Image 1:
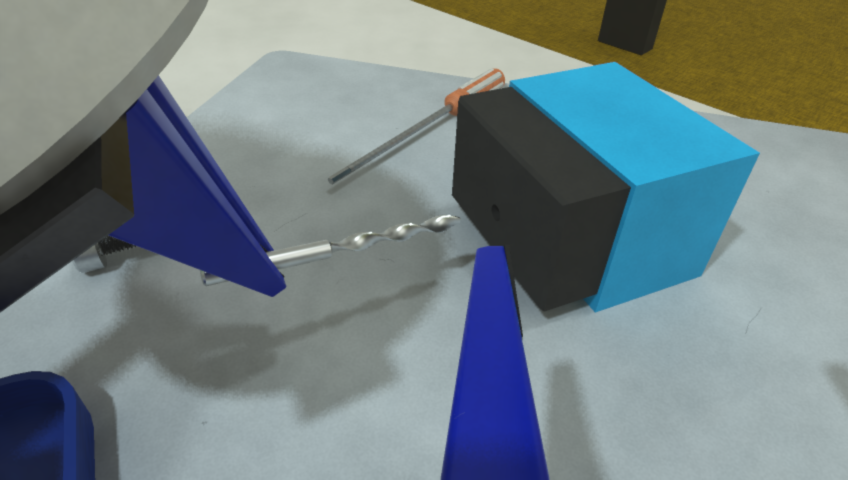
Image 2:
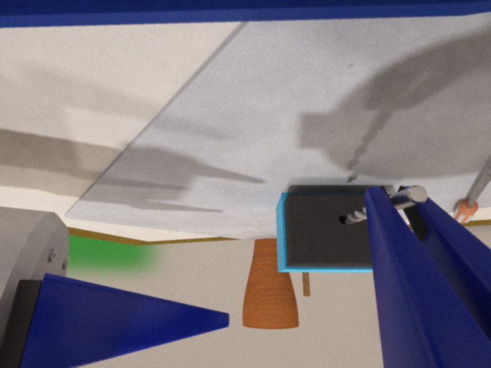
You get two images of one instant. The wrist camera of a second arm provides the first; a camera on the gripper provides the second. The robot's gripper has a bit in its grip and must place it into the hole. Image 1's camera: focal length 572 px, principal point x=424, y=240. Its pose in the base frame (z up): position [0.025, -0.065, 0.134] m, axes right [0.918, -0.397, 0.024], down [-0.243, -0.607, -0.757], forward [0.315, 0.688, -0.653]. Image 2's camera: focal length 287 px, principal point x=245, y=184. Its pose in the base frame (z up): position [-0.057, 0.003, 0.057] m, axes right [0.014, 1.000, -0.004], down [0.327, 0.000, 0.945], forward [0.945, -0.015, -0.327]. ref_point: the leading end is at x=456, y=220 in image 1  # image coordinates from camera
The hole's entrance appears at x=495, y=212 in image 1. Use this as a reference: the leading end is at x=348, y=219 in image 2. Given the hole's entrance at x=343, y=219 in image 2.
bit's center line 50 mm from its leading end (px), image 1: x=296, y=255
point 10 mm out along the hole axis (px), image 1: x=467, y=220
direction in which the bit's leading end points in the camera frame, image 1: [0.87, -0.20, 0.45]
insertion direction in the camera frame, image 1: [0.92, -0.24, 0.31]
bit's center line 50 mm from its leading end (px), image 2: x=384, y=206
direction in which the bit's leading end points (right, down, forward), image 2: [0.10, 0.21, 0.97]
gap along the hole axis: 15.3 mm
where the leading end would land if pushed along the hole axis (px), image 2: x=339, y=224
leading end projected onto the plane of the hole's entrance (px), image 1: x=500, y=209

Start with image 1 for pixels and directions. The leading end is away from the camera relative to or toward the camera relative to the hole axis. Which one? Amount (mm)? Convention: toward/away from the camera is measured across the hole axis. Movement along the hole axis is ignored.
toward, 4.0 mm

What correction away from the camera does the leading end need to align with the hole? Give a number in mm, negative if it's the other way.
+4.0

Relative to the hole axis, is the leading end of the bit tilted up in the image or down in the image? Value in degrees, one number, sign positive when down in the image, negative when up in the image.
+1.8

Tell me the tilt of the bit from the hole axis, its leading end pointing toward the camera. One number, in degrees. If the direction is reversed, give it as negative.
-8.3

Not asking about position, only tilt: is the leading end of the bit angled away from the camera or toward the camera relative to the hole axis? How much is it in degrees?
away, 8.3°
